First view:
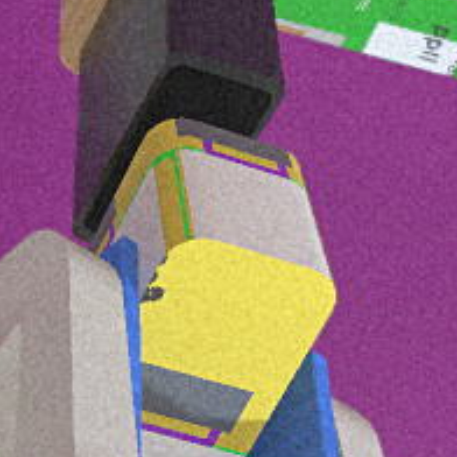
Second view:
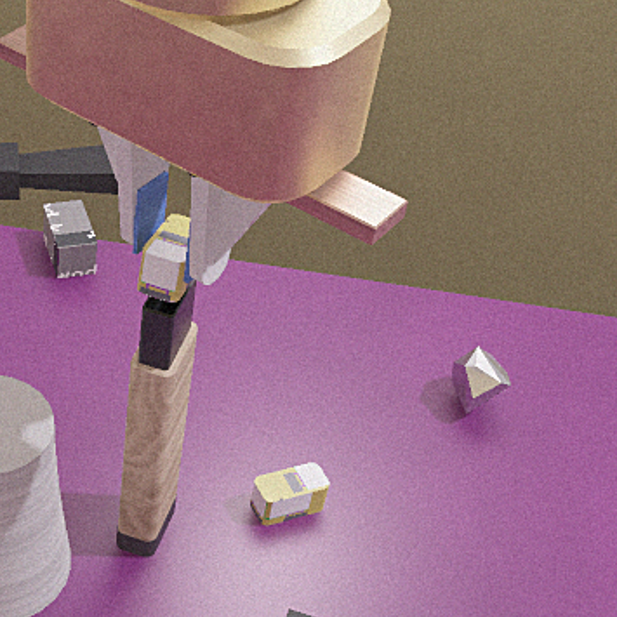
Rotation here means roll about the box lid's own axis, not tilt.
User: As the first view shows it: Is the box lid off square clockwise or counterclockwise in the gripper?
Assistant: counterclockwise
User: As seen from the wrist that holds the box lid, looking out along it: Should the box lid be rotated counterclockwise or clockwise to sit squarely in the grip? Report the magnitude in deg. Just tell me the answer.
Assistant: clockwise, 17°
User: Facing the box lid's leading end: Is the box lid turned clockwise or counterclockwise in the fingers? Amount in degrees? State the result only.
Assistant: clockwise, 17°
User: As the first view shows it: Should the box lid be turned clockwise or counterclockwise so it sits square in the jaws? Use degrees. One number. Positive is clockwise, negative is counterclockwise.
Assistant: 17
